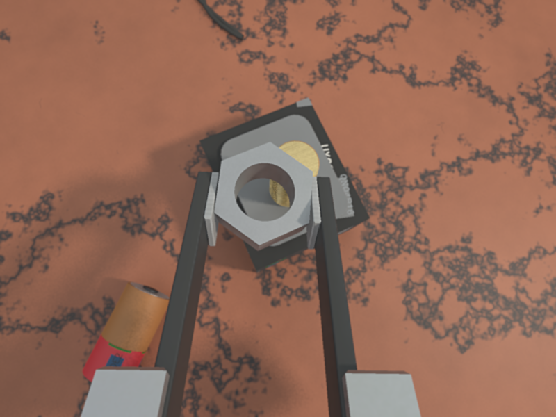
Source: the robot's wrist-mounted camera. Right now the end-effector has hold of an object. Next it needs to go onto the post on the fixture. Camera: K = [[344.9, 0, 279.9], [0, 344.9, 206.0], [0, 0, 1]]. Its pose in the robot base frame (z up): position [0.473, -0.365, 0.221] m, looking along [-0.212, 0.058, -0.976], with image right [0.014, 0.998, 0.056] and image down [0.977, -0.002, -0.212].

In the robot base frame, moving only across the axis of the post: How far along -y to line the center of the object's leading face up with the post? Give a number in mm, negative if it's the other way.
-13.5
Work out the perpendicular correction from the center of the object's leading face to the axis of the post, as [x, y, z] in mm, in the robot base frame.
[-17.5, 13.5, 0.0]
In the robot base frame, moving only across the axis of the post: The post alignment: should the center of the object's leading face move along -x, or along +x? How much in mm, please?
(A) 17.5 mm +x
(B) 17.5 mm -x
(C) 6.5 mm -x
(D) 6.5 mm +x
B
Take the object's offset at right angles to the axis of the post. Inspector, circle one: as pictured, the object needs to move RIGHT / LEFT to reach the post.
Right
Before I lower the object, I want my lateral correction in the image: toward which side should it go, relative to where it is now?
The right.
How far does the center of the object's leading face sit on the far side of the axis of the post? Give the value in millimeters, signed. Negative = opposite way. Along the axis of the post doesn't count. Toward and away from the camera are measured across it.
-19.8
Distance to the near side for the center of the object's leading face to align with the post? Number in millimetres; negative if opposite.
-19.8
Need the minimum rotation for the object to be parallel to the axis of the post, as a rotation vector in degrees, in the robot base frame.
[2, 1, 0]
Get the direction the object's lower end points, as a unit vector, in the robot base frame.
[0.03, -0.03, -1.00]
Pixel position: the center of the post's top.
(296, 162)
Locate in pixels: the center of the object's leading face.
(262, 203)
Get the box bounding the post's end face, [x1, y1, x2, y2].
[273, 141, 318, 183]
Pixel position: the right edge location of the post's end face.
(317, 166)
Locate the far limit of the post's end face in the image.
(299, 141)
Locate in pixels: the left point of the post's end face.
(274, 157)
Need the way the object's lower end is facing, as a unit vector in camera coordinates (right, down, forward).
[-0.09, 0.24, 0.97]
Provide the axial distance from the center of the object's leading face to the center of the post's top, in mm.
0.9 mm
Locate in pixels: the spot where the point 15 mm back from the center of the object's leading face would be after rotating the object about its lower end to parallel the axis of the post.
(263, 194)
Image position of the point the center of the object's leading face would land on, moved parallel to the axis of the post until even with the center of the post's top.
(262, 204)
